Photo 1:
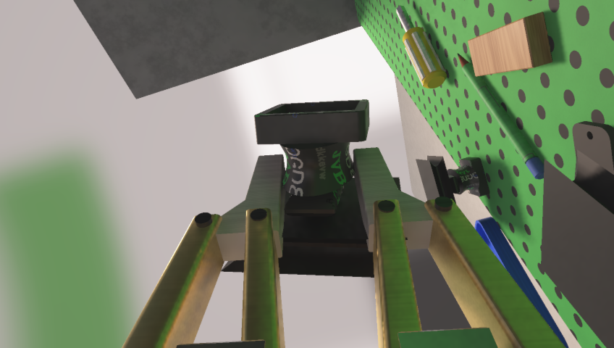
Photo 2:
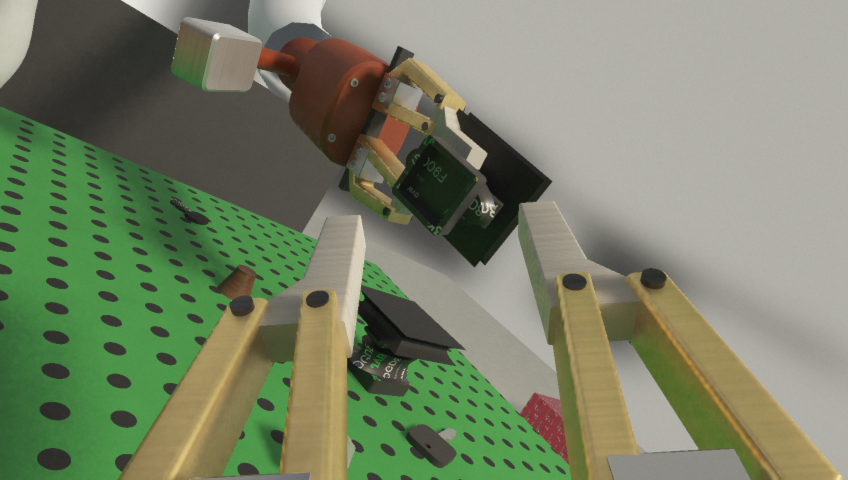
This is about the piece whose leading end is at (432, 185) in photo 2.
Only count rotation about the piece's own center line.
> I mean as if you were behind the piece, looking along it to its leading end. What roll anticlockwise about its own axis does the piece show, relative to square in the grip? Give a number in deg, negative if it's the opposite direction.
10
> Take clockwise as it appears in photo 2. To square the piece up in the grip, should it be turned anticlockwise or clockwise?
Anticlockwise
